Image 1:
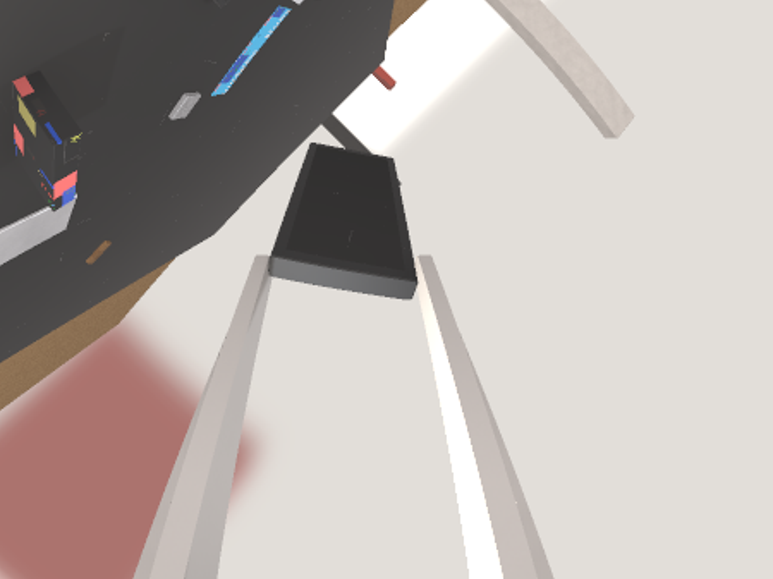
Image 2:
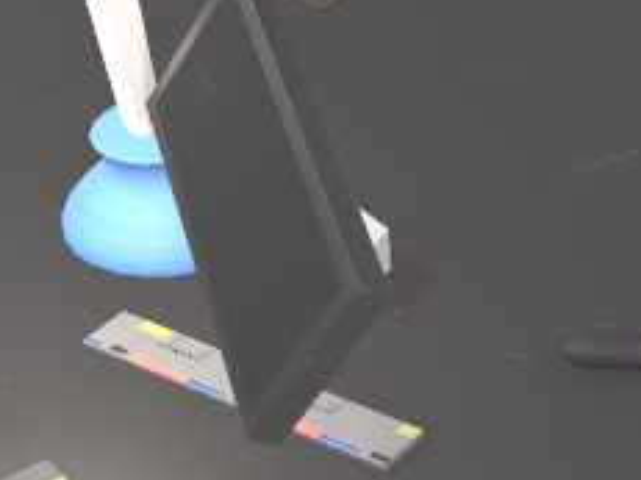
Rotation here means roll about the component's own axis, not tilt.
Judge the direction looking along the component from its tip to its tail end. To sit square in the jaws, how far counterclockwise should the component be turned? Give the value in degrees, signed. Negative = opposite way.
-11

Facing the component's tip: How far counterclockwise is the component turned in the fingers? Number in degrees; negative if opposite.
11
